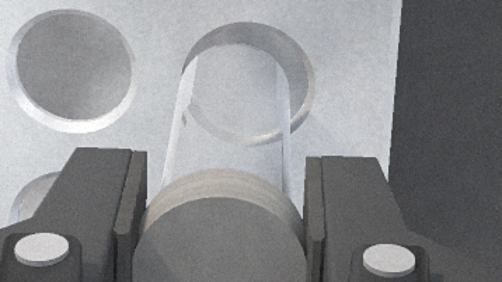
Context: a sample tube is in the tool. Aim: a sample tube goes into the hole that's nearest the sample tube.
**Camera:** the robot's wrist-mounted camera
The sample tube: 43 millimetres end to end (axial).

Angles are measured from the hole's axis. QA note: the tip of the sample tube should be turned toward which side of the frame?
Right
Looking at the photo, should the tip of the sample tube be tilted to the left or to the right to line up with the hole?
To the right.
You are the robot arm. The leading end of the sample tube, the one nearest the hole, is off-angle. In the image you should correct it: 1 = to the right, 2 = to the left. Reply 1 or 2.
1
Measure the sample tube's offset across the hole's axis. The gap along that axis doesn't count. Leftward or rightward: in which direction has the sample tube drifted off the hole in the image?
Leftward
